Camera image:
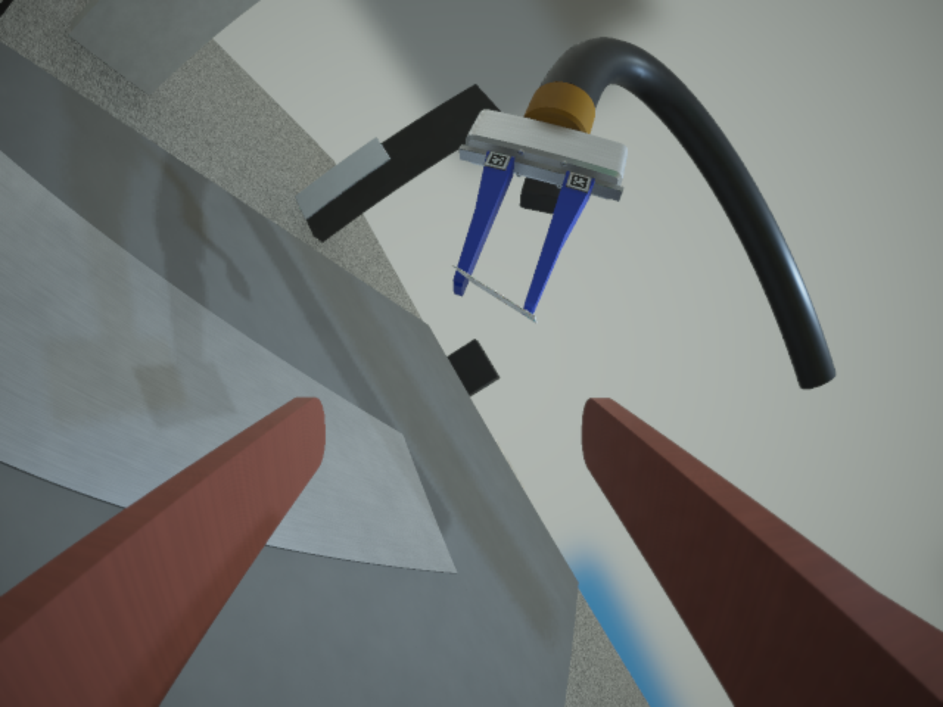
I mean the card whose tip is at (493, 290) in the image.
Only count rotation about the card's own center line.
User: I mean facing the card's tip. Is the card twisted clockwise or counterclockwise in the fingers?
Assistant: Clockwise
